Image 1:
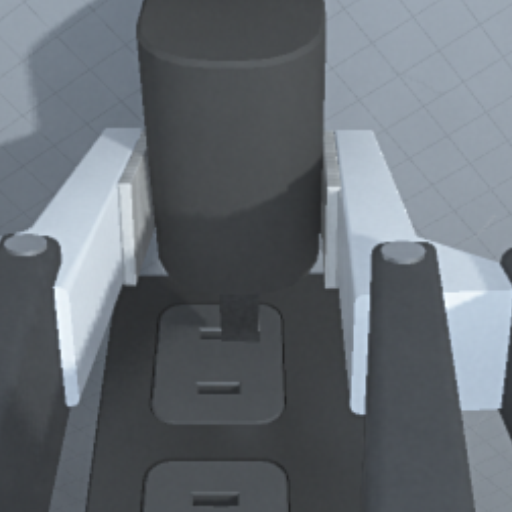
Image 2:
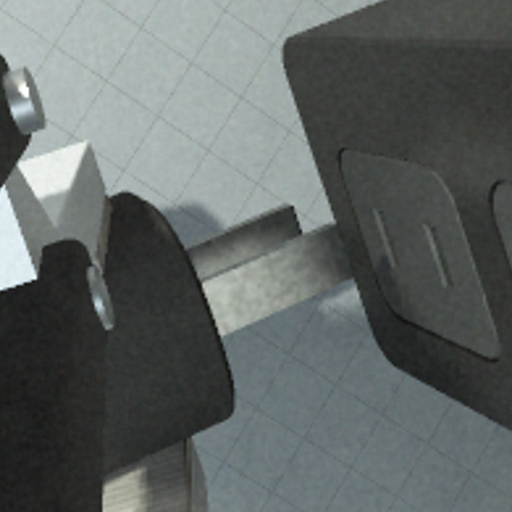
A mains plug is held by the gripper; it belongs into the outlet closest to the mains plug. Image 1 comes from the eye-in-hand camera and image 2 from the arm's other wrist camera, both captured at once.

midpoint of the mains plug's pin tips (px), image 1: (242, 312)
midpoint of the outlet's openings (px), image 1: (218, 360)
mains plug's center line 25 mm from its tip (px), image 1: (238, 203)
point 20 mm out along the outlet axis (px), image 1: (213, 281)
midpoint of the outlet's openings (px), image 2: (412, 248)
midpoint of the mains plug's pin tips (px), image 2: (321, 237)
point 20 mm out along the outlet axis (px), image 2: (257, 318)
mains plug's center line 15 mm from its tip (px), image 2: (204, 288)
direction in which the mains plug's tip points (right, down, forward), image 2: [0.91, -0.34, 0.24]
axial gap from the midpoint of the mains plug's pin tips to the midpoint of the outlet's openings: 8.7 mm
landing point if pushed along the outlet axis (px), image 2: (386, 209)
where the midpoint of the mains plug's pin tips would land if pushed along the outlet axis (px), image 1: (243, 344)

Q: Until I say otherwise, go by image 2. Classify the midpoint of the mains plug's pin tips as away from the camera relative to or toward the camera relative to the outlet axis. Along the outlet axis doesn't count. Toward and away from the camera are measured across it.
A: away

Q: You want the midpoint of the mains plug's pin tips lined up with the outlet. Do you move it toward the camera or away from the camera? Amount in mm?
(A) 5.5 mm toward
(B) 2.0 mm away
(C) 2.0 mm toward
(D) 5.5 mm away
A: C

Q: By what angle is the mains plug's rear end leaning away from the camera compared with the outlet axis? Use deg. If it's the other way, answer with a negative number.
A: 0
